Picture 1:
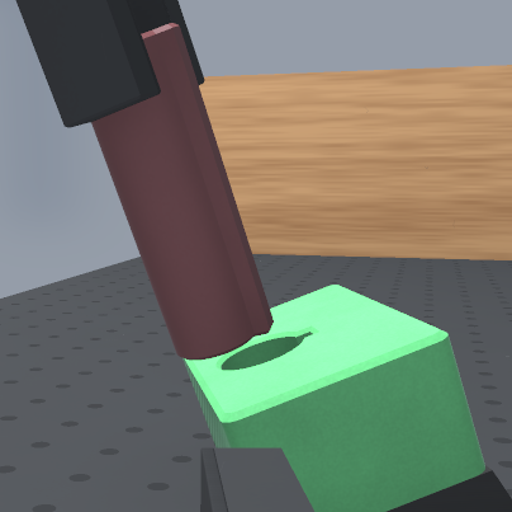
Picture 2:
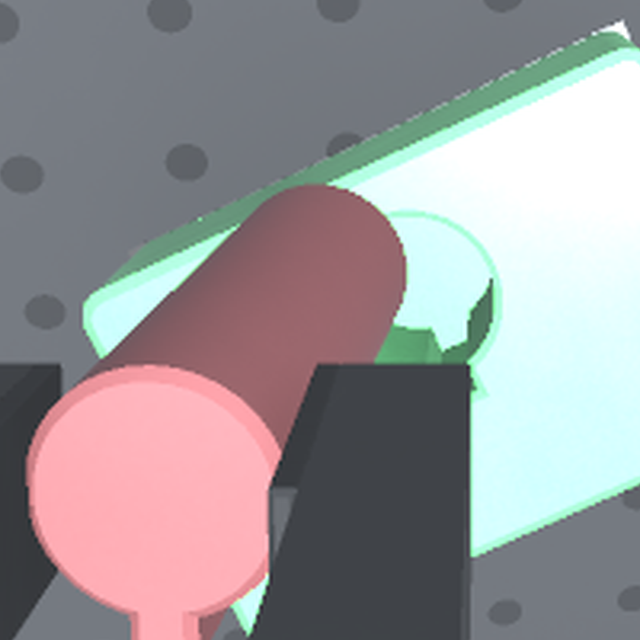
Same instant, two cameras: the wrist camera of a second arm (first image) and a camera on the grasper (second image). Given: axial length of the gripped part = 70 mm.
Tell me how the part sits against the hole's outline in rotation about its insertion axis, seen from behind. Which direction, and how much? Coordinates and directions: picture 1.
Clockwise, 25 degrees
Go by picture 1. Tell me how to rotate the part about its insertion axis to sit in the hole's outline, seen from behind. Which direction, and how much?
Counterclockwise, 25 degrees
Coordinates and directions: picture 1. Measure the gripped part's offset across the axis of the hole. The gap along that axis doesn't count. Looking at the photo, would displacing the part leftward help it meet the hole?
No
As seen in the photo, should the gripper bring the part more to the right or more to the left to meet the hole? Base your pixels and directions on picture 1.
It should bring it more to the right.
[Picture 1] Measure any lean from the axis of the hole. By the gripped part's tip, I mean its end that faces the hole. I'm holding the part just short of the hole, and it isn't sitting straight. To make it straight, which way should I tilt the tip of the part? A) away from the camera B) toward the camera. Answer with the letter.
B
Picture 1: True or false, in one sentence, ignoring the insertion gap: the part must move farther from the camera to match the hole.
True, it must move farther from the camera.
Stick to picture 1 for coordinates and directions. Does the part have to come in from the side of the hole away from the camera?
No
